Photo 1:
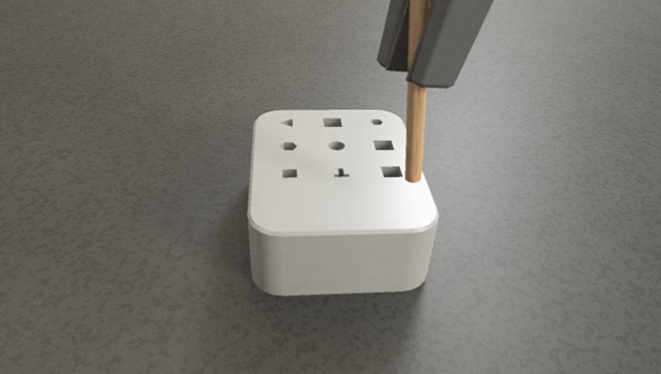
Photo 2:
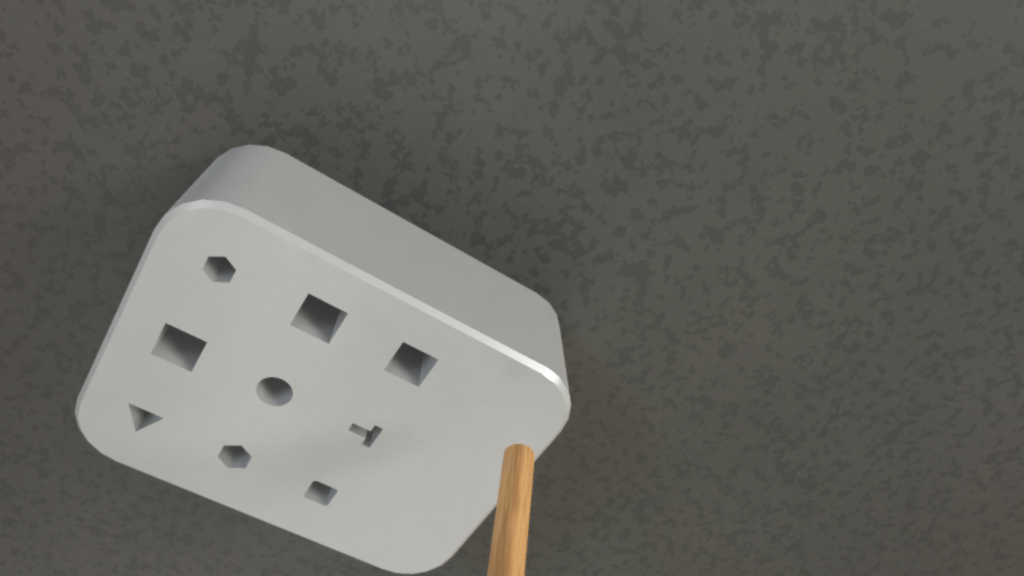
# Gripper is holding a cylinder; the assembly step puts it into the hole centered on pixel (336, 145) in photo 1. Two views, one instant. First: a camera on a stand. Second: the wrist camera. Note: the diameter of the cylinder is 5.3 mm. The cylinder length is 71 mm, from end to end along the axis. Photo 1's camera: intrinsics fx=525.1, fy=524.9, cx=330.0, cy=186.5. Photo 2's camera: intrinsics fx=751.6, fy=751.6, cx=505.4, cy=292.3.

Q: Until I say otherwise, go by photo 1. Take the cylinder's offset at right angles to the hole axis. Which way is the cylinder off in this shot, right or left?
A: It's off to the right.

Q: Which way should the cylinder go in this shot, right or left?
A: It should go left.

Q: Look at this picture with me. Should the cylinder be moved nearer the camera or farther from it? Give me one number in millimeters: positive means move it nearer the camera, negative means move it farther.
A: -34.7 mm

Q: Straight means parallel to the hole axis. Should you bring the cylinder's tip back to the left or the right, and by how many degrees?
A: The left, 5.4°

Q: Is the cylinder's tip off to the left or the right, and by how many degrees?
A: The right, 5.4°

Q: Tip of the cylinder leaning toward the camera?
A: Yes
